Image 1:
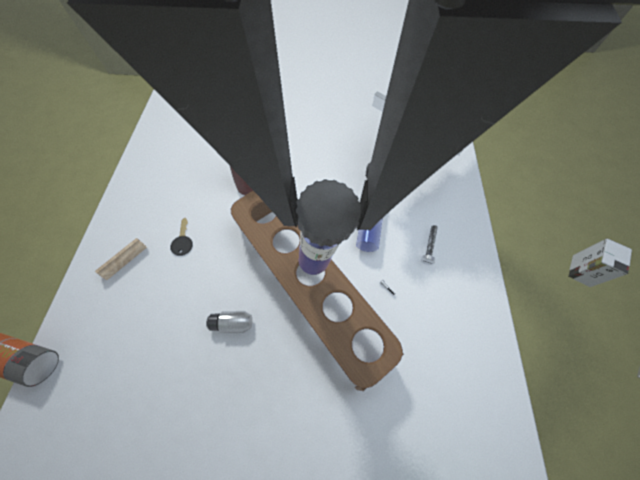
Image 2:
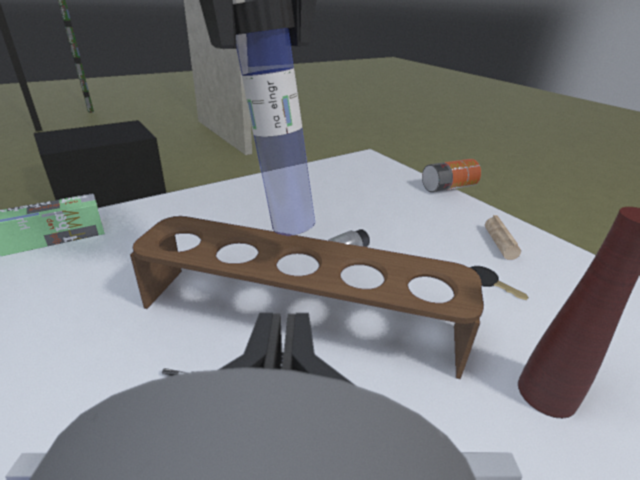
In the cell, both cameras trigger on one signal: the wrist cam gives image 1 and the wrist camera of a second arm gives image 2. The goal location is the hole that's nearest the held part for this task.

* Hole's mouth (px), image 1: [310, 271]
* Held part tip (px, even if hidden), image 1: [313, 260]
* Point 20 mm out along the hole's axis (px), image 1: [309, 263]
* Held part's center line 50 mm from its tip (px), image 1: [318, 245]
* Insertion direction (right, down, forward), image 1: [-0.01, 0.44, 0.90]
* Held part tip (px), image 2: [294, 226]
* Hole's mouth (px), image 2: [297, 260]
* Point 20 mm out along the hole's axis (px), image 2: [298, 234]
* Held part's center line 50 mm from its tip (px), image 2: [280, 144]
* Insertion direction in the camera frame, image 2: [-0.04, 0.84, 0.54]
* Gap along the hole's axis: 27.1 mm
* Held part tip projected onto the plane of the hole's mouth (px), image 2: [293, 262]
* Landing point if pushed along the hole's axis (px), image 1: [313, 271]

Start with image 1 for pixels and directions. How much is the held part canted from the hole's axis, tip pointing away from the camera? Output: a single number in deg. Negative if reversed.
10

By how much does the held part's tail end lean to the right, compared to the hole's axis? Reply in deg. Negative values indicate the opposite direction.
4

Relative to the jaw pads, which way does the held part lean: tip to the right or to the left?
Left

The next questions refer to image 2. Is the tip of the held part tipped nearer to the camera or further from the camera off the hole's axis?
Nearer

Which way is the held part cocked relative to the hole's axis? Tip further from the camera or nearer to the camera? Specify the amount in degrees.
Nearer, 5 degrees

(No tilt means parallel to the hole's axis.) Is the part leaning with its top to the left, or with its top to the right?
Top to the left

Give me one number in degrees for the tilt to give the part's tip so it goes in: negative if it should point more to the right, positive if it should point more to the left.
+9°
